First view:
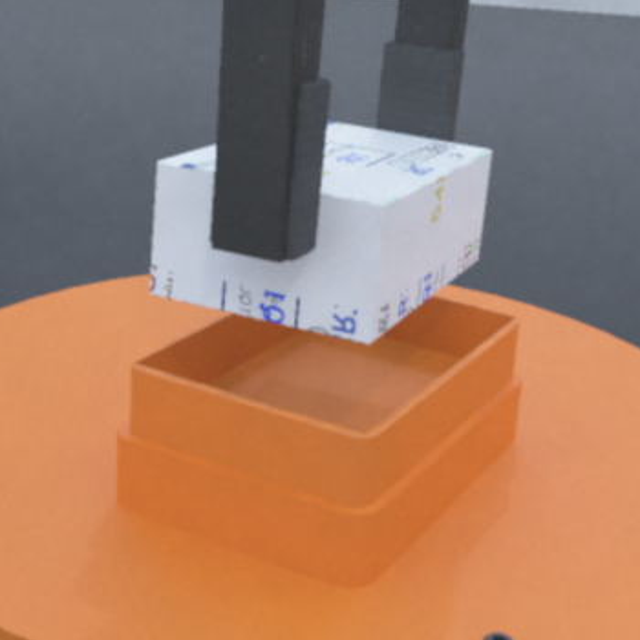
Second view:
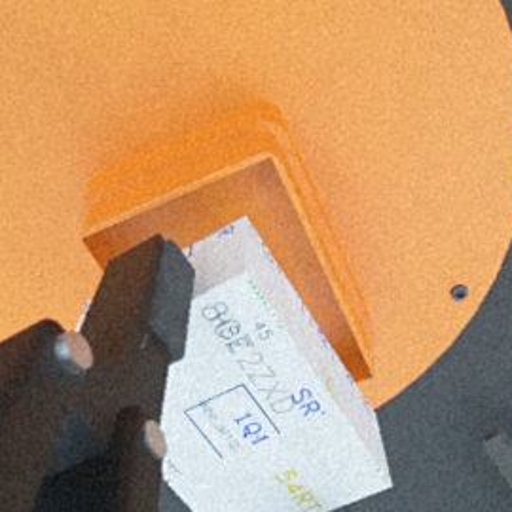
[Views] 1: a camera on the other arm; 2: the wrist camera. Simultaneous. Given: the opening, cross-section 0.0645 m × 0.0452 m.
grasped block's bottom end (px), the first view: (329, 276)
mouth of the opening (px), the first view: (341, 338)
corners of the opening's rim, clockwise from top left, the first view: (133, 363), (323, 268), (516, 317), (365, 434)
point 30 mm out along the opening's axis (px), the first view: (353, 184)
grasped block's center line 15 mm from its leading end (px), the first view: (337, 196)
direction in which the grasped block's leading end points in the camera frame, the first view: [-0.12, 0.96, 0.26]
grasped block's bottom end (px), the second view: (237, 360)
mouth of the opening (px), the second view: (236, 312)
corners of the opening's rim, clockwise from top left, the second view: (80, 238), (271, 156), (373, 377), (209, 433)
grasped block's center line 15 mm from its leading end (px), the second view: (236, 404)
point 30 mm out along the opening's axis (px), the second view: (237, 399)
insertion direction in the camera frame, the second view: [0.00, -0.55, 0.83]
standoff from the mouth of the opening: 12.9 mm
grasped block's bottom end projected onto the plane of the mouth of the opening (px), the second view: (236, 325)
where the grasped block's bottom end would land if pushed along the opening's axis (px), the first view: (324, 341)
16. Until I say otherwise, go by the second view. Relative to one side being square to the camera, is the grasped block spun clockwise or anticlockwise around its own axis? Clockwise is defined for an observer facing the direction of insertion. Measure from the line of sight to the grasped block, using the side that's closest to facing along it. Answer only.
anticlockwise
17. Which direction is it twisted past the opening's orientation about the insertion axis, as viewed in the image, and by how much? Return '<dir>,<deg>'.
counterclockwise,6
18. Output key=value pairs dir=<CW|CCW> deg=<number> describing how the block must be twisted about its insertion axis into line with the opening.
dir=CW deg=6
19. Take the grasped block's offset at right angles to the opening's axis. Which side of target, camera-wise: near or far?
Far.
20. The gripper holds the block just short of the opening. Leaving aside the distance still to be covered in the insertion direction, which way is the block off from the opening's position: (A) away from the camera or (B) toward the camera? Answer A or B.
A
